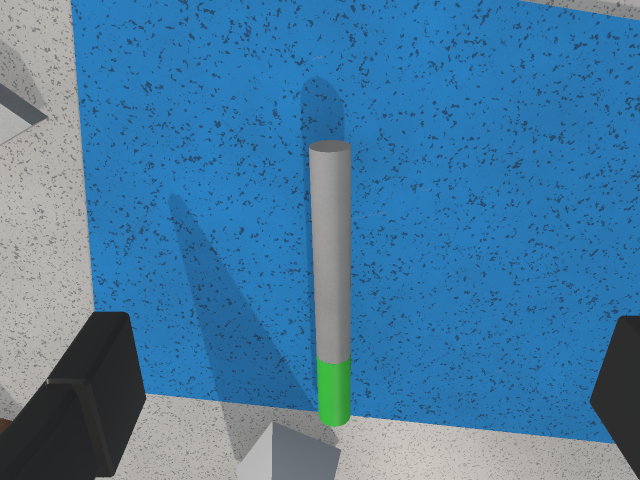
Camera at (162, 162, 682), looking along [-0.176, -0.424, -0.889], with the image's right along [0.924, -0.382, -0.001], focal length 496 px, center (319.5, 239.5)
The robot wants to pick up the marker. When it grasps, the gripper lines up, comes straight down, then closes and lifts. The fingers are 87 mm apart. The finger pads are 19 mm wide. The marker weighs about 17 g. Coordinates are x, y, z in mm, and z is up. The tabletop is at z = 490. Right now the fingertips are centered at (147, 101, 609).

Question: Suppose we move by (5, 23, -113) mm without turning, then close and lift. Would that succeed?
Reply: No

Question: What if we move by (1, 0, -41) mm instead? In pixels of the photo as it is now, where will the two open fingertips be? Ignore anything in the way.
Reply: (192, 252) and (525, 255)

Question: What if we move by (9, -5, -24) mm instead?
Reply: (215, 290) and (589, 293)

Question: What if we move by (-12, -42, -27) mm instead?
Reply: (214, 415) and (529, 417)
